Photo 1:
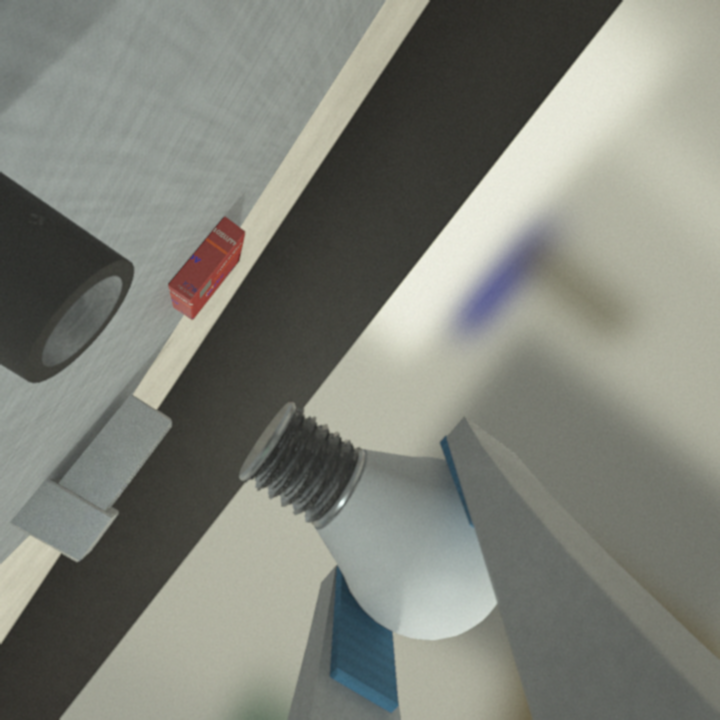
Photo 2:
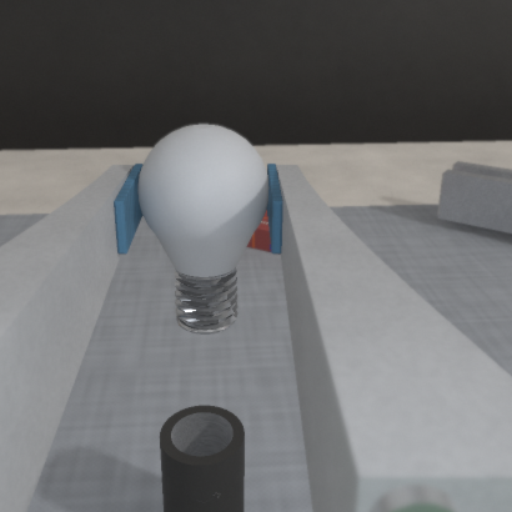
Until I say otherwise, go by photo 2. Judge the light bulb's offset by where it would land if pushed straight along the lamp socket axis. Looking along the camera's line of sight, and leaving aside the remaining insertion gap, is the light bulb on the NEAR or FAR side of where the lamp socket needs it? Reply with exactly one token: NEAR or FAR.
FAR

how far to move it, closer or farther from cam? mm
closer, 3.1 mm

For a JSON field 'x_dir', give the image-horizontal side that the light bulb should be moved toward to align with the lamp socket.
left

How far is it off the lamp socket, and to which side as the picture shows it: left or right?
1.6 mm to the right
